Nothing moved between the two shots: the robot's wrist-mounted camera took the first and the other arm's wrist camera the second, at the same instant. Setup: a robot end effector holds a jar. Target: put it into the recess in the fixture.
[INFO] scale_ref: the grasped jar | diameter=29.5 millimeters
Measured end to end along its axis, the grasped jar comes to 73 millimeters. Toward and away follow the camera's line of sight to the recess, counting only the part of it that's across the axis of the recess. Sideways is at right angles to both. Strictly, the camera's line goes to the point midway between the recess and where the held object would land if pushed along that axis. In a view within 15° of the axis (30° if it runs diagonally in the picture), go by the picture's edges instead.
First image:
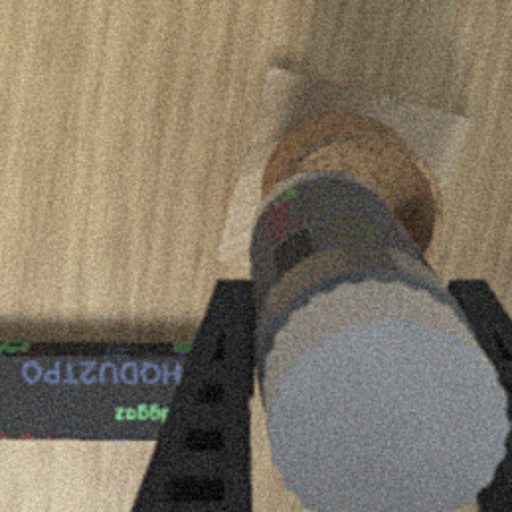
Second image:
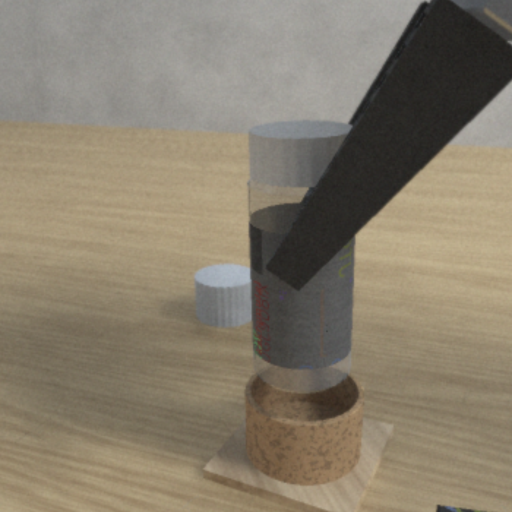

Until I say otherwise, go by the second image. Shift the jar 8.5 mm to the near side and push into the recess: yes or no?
No. That move goes the wrong way. Move the jar 8.5 mm to the far side. Then push it straight in.
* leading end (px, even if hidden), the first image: (321, 237)
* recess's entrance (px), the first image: (354, 219)
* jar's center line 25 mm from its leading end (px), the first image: (336, 281)
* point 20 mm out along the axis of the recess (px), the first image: (370, 250)
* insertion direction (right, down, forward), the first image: [0.00, -0.25, 0.97]
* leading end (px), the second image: (301, 370)
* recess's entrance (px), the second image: (304, 389)
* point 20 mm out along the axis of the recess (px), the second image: (305, 334)
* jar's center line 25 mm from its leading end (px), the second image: (301, 295)
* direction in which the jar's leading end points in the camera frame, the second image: [0.03, 0.92, 0.39]
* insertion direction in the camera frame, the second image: [0.01, 0.92, 0.38]
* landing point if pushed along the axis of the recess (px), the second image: (301, 404)
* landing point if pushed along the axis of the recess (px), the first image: (314, 219)
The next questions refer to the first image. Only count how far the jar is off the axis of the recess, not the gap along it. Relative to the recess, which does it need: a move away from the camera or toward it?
away
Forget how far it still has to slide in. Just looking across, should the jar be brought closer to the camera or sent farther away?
farther away
